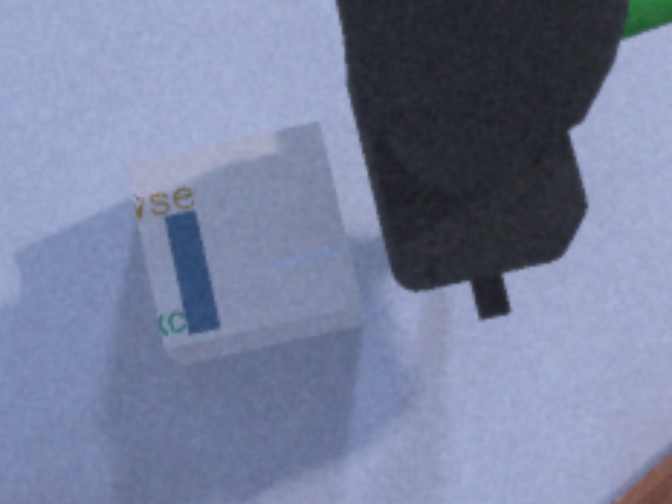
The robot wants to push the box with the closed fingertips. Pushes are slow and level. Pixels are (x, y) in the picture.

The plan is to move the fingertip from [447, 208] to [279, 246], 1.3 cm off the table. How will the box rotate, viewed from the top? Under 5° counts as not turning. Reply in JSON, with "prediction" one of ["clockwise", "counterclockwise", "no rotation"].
{"prediction": "no rotation"}
